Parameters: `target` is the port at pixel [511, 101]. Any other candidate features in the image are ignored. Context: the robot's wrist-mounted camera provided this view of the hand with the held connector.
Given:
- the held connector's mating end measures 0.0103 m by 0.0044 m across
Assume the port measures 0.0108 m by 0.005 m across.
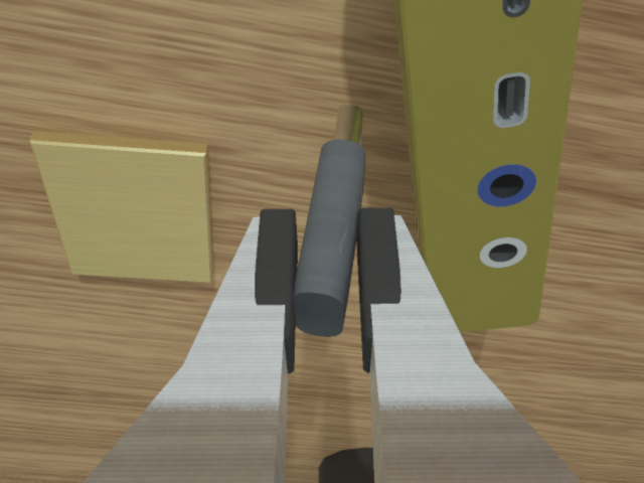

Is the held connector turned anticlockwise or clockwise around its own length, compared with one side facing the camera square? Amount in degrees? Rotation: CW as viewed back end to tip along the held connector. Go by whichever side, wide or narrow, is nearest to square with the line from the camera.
6° anticlockwise
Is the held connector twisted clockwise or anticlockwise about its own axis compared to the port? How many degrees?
10° clockwise
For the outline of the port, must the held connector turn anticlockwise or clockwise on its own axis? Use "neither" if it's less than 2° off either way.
Anticlockwise
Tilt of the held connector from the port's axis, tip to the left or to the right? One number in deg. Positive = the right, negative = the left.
11
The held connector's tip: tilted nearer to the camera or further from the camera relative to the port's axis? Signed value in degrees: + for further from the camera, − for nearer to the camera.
-5
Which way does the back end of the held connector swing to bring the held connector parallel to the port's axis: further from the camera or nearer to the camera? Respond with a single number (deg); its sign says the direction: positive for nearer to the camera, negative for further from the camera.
5
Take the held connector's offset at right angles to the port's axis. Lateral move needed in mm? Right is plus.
29.8 mm
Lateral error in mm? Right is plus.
-29.8 mm
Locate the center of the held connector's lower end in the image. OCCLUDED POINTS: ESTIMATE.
(350, 124)
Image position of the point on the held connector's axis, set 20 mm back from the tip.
(336, 209)
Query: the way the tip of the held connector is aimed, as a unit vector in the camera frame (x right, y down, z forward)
[0.15, -0.82, 0.55]
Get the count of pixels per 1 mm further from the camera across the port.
4.3
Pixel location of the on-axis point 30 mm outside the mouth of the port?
(550, 215)
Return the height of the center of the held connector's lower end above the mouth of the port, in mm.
4.2
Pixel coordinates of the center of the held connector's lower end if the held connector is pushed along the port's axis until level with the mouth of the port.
(349, 111)
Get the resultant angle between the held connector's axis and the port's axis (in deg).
12
